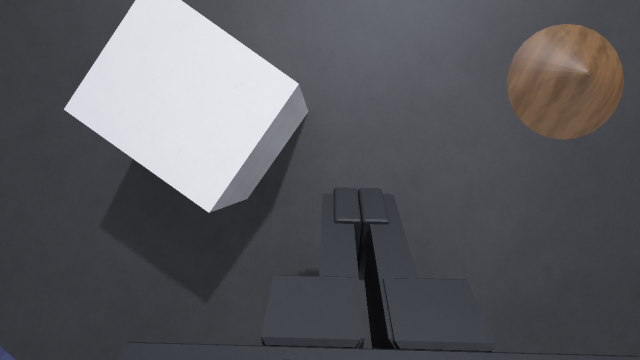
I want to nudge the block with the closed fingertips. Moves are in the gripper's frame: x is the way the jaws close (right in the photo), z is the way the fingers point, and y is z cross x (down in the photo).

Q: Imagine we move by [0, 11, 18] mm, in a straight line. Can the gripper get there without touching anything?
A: Yes
